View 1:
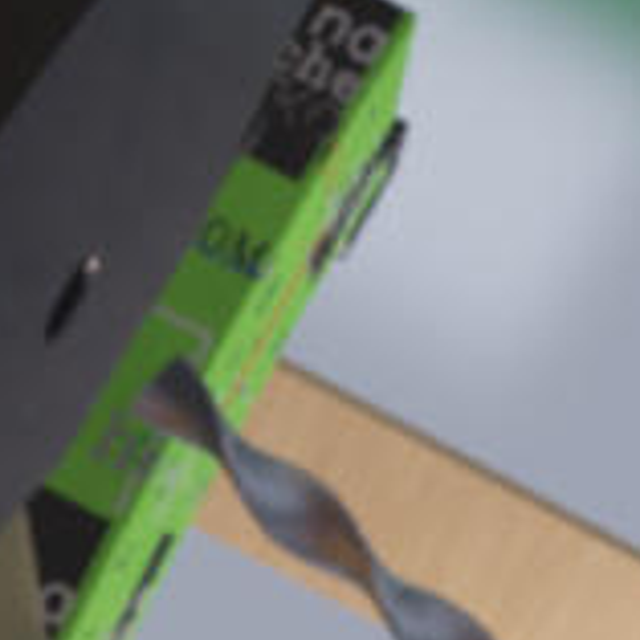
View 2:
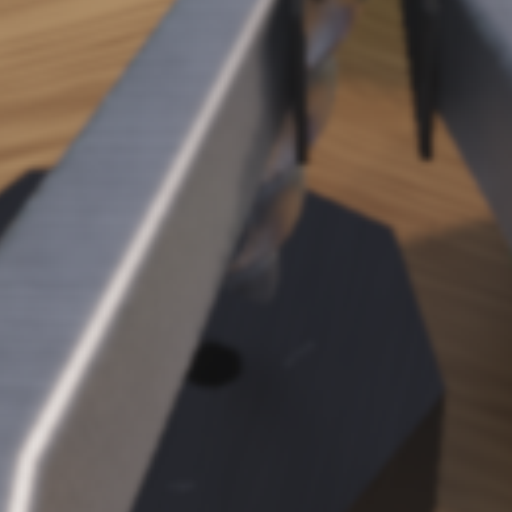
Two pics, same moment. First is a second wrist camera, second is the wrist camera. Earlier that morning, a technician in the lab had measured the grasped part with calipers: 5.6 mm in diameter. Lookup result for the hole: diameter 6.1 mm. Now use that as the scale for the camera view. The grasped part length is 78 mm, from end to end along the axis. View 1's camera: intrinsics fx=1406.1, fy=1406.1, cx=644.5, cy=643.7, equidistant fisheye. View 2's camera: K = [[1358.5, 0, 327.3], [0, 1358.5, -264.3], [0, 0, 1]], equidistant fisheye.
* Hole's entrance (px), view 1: (70, 300)
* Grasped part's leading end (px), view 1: (155, 381)
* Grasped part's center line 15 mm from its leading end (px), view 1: (311, 523)
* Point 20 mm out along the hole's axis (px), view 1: (329, 437)
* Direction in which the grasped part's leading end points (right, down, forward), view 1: [-0.73, -0.66, -0.17]
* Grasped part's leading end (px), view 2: (246, 287)
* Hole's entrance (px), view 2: (210, 362)
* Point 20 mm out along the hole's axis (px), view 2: (196, 227)
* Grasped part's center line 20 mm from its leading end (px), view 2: (281, 166)
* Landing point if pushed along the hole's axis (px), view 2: (249, 331)
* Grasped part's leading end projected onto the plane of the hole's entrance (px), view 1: (70, 336)
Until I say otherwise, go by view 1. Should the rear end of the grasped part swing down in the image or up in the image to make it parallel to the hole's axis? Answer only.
Up
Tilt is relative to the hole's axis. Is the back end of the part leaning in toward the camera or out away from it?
toward
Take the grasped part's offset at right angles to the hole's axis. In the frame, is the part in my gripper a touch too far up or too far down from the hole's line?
down
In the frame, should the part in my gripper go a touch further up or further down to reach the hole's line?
up
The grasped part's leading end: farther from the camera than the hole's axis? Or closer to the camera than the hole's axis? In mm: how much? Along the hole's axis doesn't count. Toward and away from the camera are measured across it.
5 mm farther
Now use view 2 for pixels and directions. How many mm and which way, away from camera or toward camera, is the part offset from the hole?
4 mm away from the camera.
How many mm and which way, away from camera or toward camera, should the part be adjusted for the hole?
4 mm toward the camera.
